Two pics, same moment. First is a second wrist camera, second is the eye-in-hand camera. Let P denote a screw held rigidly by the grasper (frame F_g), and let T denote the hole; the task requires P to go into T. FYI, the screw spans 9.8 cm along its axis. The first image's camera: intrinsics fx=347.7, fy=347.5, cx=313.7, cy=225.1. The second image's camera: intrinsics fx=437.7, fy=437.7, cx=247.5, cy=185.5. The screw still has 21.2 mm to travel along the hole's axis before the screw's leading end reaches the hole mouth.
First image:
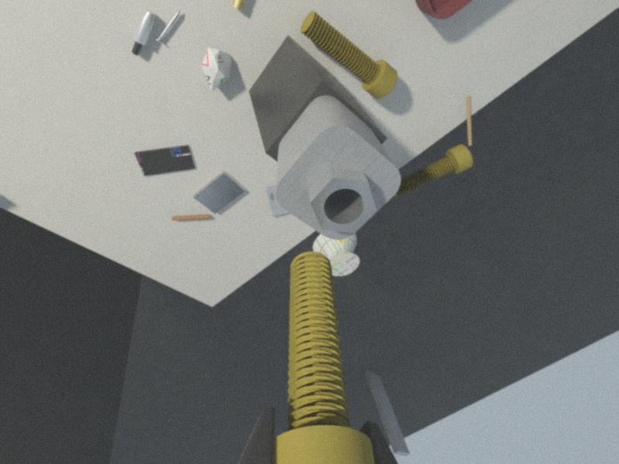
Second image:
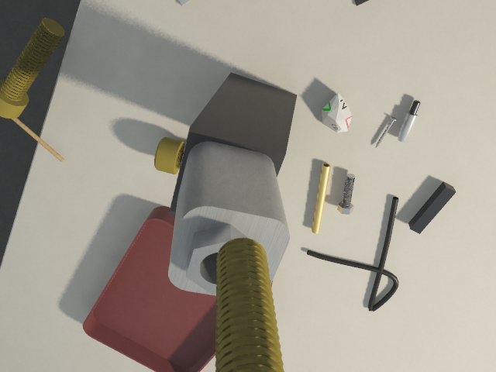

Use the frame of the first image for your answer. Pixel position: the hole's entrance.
[344, 206]

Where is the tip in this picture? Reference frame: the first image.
[311, 266]

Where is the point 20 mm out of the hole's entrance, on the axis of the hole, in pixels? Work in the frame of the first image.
[350, 228]

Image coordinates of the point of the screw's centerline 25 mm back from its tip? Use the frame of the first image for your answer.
[312, 306]

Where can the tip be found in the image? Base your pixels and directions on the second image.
[241, 256]

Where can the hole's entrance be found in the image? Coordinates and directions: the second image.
[221, 268]

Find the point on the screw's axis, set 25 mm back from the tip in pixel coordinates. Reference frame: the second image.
[244, 301]

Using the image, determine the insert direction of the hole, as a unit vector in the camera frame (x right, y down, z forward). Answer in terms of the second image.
[-0.06, -0.54, 0.84]

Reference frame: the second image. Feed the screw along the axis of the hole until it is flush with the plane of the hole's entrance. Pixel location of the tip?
[239, 224]

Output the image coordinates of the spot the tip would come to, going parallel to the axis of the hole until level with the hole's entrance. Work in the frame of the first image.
[308, 240]

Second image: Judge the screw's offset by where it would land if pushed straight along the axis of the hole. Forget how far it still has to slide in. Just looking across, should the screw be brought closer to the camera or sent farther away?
farther away

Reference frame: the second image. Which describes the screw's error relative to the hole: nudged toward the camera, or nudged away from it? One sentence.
It's nudged toward the camera.

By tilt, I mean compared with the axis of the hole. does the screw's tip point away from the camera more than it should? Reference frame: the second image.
yes

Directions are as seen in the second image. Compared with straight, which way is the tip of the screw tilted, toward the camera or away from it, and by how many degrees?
Away from the camera, 4°
